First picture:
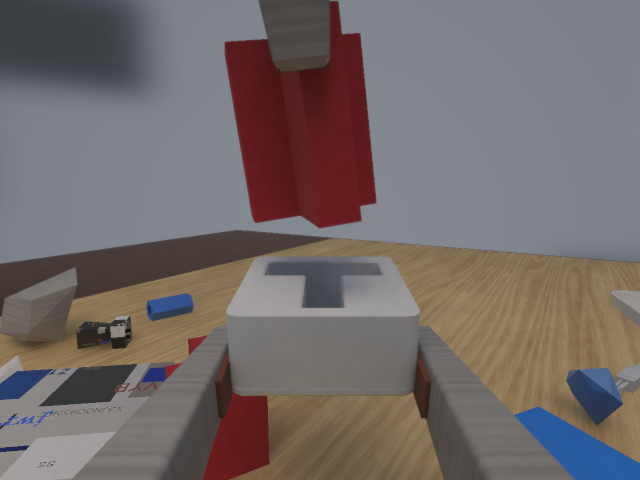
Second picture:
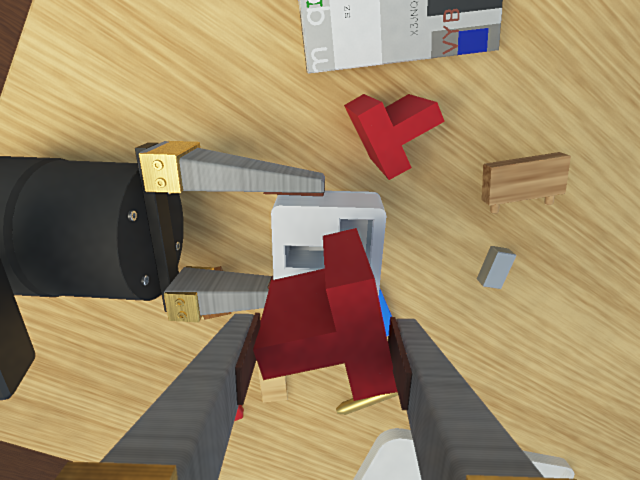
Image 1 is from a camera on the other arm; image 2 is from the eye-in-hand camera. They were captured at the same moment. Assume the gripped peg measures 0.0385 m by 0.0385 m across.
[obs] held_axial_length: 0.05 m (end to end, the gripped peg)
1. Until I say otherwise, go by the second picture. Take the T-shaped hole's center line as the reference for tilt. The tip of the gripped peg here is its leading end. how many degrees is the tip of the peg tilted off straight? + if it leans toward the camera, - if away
-7°
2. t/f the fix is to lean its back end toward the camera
false
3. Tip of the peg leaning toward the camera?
No
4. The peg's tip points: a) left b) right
a
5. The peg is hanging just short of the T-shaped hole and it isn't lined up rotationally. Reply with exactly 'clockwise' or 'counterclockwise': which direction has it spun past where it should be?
counterclockwise
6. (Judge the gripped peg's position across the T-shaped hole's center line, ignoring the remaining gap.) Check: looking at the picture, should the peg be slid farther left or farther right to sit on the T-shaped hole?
Farther right
